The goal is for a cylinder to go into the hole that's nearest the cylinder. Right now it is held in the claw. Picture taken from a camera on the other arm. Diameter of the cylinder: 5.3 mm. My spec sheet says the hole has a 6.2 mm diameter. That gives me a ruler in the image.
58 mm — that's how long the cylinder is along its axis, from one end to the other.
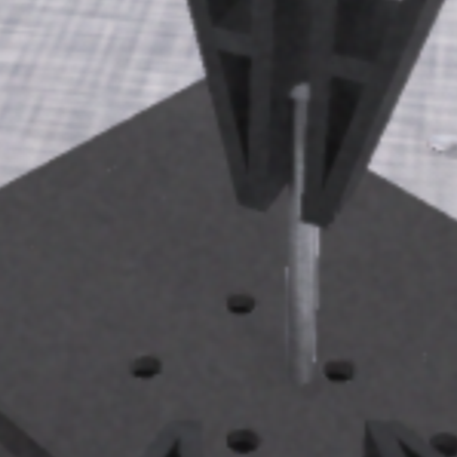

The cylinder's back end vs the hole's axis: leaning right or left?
left
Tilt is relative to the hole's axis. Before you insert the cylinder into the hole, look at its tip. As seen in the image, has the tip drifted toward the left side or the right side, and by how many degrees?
The right side, 4.4 degrees
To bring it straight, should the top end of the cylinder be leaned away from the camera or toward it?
Lean it 5.9 degrees toward the camera.
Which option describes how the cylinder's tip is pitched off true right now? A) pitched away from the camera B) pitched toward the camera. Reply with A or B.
B
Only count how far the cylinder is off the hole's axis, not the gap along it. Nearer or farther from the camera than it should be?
nearer
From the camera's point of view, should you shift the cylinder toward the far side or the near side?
The far side
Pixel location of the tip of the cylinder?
(300, 375)
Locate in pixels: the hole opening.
(338, 368)
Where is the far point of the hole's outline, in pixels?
(339, 357)
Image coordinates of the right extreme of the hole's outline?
(354, 370)
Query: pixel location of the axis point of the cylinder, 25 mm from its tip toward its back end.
(302, 265)
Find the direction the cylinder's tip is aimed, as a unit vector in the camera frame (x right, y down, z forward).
[0.06, 0.73, 0.68]
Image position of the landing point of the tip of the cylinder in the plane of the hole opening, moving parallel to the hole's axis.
(300, 377)
